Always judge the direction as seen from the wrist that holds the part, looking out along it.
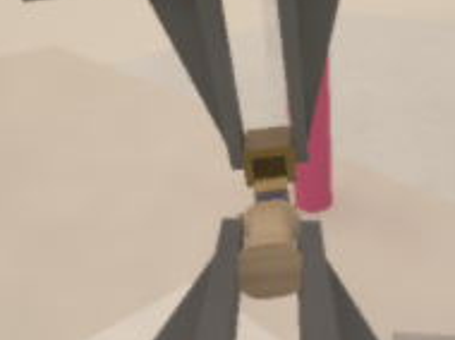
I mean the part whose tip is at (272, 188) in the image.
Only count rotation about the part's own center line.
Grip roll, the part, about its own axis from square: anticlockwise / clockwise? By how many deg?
Anticlockwise, 11°
